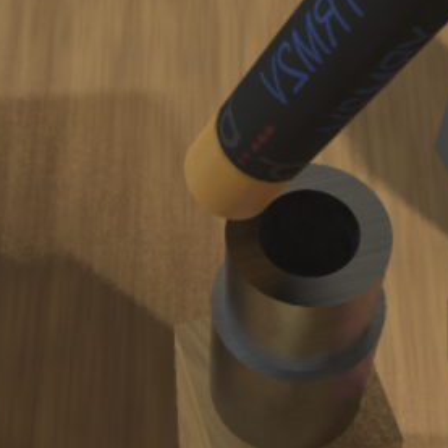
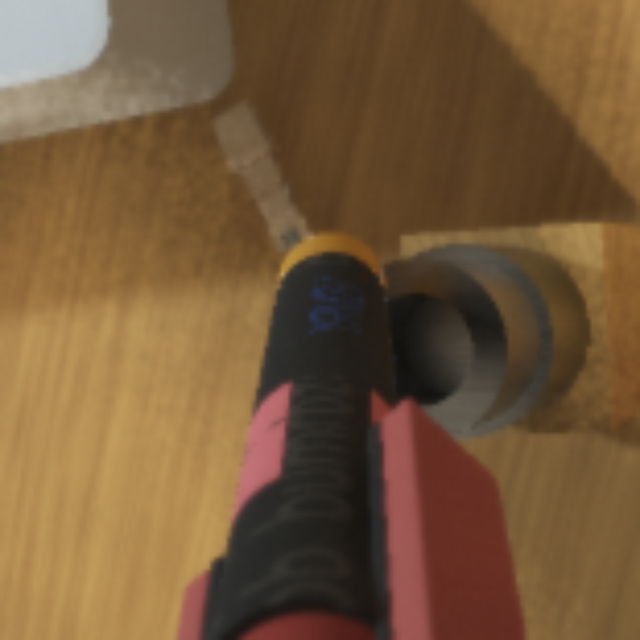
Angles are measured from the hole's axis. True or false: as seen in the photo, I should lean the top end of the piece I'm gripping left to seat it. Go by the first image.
True
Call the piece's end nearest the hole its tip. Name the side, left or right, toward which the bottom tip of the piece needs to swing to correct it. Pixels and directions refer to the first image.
right
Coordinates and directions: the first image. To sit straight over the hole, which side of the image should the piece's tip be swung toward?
Right
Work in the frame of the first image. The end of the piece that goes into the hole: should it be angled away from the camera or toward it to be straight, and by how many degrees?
Toward the camera, 5°
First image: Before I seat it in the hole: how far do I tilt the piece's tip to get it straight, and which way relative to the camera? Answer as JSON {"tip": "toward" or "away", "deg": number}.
{"tip": "toward", "deg": 5}
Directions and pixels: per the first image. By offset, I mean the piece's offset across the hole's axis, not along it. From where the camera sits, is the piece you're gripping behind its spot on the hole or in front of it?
Behind
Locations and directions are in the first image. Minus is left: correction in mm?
13 mm
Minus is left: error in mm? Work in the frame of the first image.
-13 mm
